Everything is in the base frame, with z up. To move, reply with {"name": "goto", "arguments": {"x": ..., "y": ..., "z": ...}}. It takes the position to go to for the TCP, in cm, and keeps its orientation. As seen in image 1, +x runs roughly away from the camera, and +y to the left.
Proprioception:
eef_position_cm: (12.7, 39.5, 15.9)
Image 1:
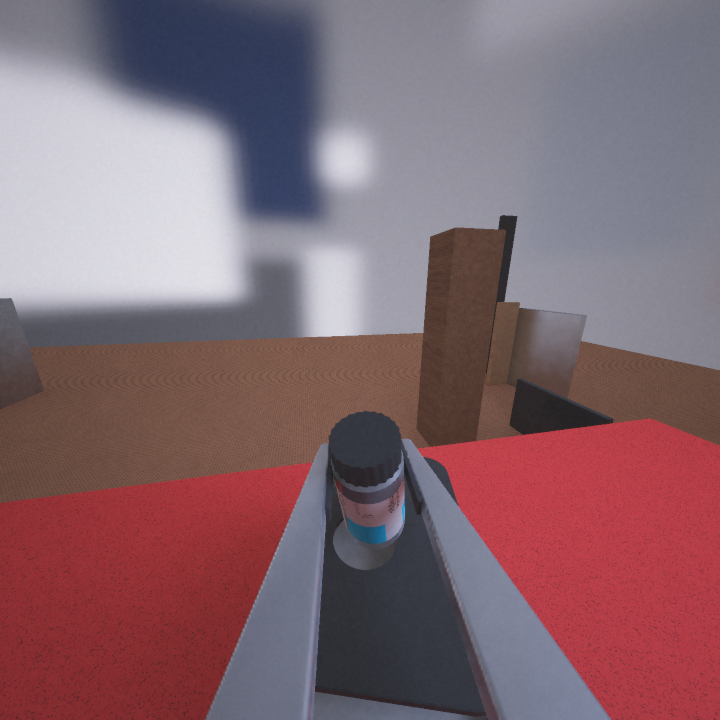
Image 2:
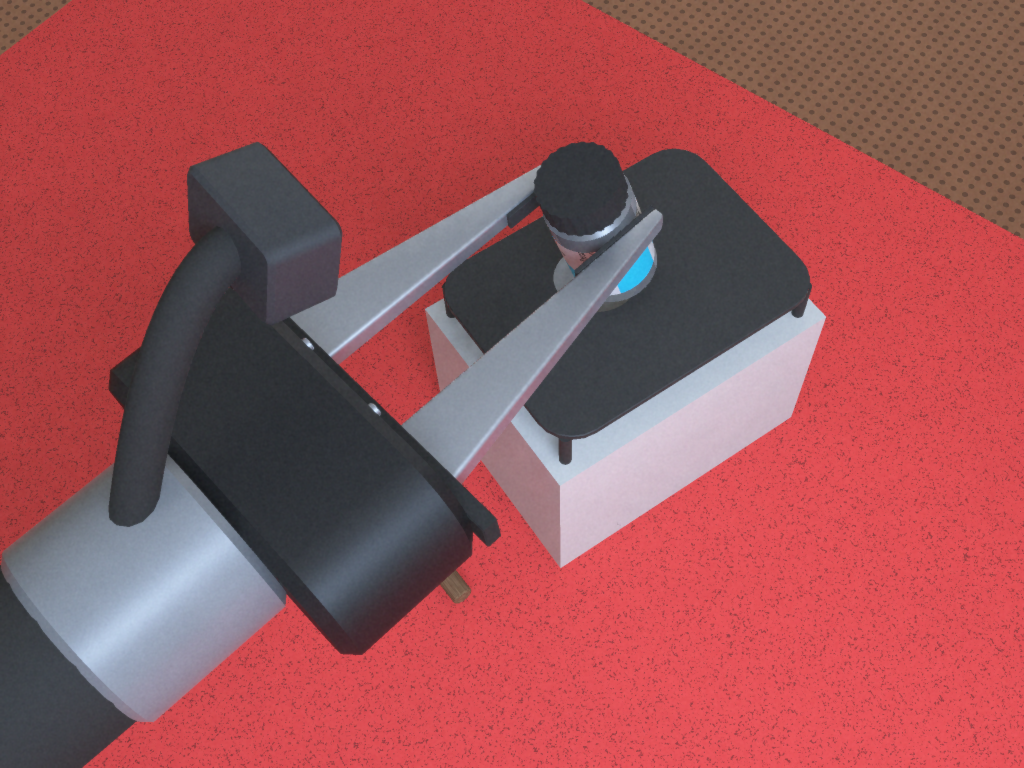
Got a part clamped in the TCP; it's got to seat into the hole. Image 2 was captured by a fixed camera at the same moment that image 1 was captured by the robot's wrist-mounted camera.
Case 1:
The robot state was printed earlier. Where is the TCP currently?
(12.7, 39.5, 15.9)
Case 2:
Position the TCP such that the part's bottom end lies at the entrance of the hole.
{"name": "goto", "arguments": {"x": 12.1, "y": 40.0, "z": 15.2}}
